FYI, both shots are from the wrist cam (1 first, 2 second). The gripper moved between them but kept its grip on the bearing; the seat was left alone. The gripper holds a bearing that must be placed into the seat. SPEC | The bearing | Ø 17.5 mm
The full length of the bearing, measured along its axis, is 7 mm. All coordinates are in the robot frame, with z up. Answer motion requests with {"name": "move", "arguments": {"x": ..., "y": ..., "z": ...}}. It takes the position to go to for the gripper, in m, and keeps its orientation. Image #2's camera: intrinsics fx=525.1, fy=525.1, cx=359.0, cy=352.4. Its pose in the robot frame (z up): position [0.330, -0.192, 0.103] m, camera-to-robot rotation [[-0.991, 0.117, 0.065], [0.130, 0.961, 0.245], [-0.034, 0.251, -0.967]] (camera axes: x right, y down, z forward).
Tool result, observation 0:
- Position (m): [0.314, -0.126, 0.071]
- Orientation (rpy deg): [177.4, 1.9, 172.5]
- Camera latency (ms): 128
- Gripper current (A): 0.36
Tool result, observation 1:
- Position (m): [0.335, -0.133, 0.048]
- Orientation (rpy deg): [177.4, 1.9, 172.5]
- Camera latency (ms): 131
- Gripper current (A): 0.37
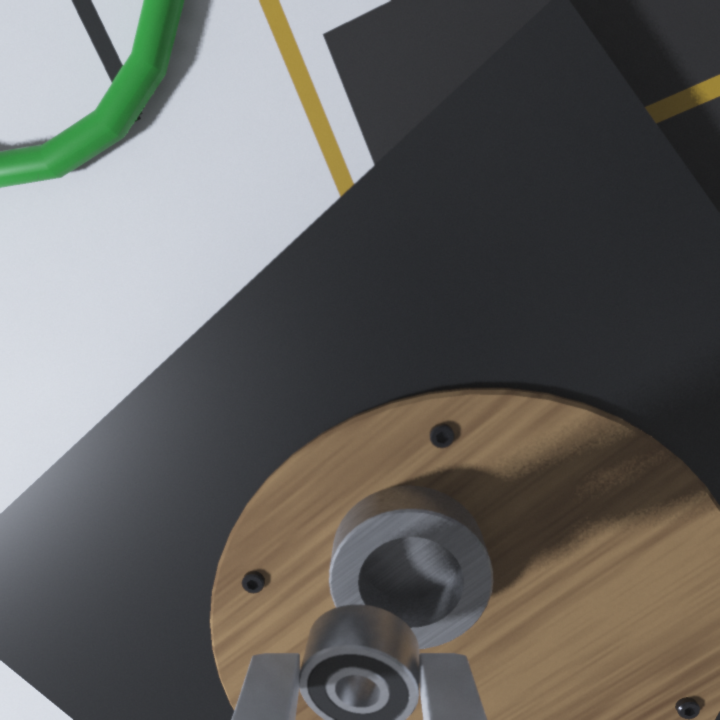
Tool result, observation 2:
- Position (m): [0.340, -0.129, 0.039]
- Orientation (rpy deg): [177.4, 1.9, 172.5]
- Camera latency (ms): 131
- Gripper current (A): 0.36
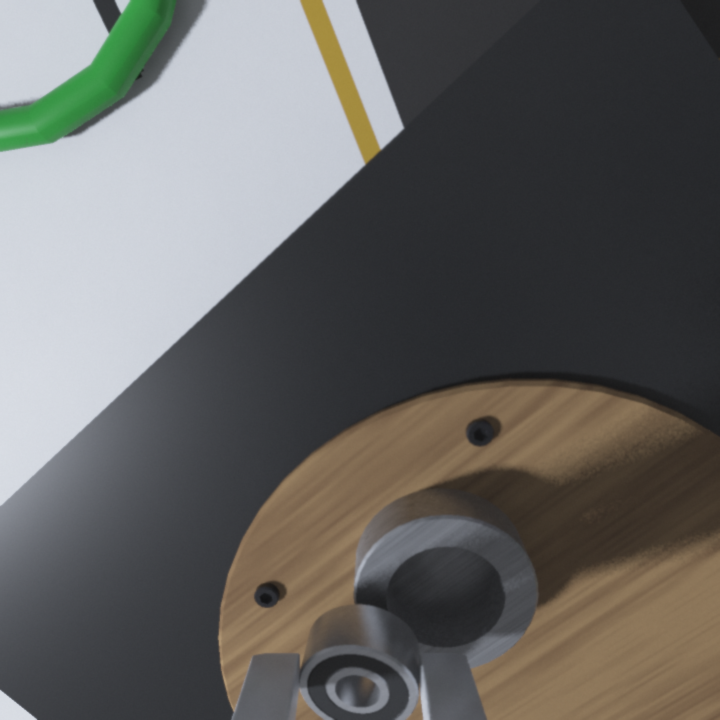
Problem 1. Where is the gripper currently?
[0.340, -0.129, 0.039]
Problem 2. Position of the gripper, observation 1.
[0.335, -0.133, 0.048]
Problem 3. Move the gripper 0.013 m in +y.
{"name": "move", "arguments": {"x": 0.340, "y": -0.116, "z": 0.039}}
